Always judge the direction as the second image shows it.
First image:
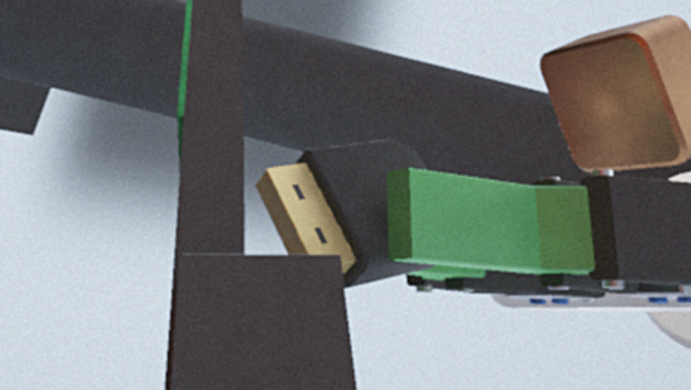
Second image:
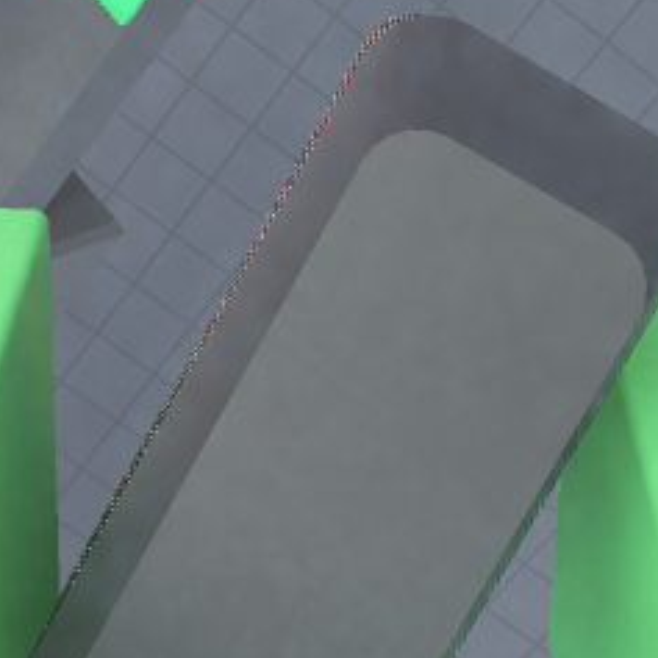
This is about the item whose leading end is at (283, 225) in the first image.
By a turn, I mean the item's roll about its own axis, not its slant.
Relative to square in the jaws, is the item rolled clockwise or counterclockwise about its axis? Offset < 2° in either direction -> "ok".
Clockwise
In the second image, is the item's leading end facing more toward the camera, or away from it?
Away
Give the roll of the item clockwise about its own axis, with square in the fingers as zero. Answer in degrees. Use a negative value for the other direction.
28
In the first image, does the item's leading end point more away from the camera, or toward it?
Toward
